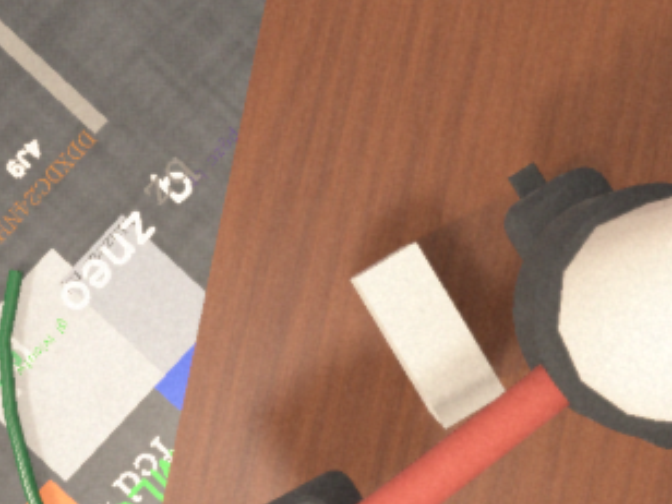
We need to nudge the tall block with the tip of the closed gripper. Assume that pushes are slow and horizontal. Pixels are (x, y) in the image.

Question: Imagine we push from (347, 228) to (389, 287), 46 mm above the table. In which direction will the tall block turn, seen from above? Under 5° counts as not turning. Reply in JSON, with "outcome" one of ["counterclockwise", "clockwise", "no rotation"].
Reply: {"outcome": "no rotation"}

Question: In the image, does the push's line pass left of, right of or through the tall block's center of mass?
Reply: Through it

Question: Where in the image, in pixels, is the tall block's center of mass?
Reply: (423, 332)

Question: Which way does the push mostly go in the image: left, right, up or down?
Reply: down
